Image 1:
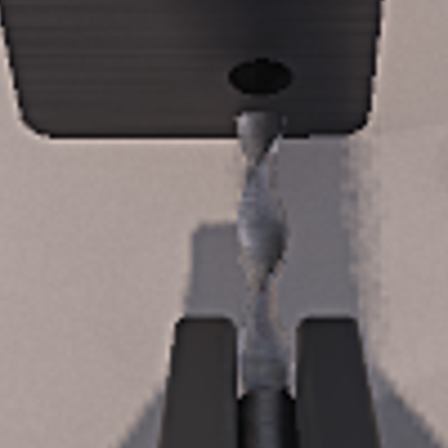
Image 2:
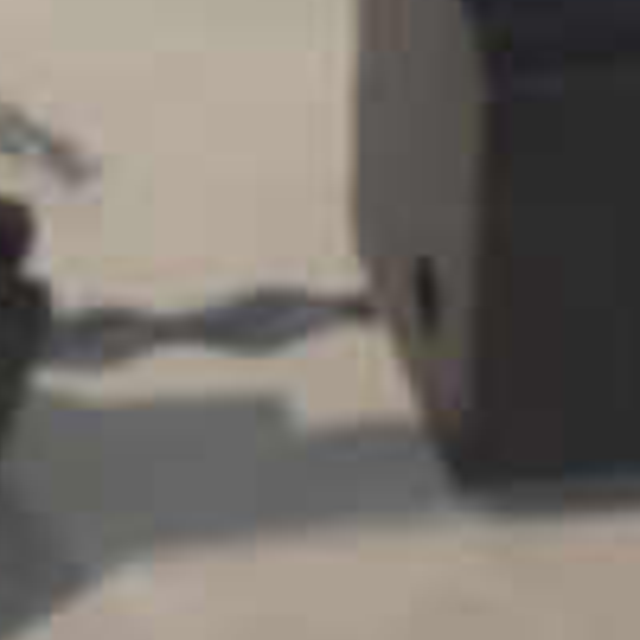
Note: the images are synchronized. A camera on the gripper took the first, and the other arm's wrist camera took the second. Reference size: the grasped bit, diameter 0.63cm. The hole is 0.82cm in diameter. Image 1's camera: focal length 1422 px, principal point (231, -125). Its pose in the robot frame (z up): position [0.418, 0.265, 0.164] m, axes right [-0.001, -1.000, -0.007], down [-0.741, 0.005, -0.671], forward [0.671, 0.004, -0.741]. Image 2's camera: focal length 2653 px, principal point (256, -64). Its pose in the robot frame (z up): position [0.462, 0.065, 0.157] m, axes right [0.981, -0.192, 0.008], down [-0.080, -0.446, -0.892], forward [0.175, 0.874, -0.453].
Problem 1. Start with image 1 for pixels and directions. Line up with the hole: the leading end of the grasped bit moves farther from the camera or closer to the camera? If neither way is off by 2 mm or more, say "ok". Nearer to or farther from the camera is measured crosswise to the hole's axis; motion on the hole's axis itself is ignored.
ok

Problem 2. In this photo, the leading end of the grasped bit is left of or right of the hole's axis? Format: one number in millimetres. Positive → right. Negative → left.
0.0

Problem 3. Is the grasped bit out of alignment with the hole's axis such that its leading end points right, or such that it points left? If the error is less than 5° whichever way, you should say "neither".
neither
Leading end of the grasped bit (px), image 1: (261, 118)
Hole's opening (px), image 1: (260, 77)
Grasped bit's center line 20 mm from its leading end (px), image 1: (264, 270)
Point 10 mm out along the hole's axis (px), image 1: (262, 147)
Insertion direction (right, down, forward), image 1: [0.00, -0.74, 0.67]
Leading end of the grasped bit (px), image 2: (369, 308)
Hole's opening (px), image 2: (427, 294)
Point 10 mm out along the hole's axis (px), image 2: (321, 306)
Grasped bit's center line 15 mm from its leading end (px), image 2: (209, 325)
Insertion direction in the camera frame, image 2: [0.98, -0.08, 0.17]
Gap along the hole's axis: 5.5 mm
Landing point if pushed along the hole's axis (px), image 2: (426, 302)
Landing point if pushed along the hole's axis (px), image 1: (261, 81)
